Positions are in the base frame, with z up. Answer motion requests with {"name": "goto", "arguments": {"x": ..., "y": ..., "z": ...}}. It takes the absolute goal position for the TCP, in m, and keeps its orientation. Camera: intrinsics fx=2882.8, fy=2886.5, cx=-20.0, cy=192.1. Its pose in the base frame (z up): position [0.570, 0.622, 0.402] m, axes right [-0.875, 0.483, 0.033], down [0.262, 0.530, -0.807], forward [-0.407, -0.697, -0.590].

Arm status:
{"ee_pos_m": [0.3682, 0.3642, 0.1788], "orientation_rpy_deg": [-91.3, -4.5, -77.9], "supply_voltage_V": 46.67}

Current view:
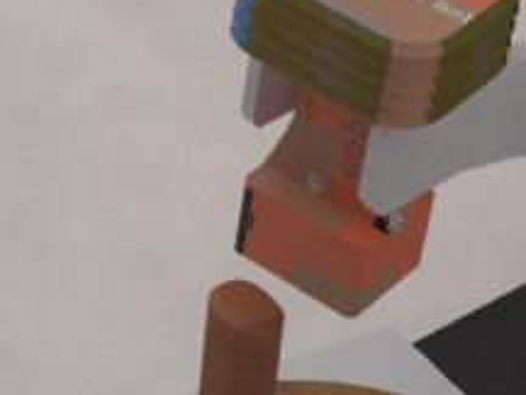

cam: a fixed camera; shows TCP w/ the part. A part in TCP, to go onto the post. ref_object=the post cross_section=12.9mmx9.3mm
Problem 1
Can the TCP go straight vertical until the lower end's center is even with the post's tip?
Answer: {"name": "goto", "arguments": {"x": 0.3682, "y": 0.3642, "z": 0.1671}}
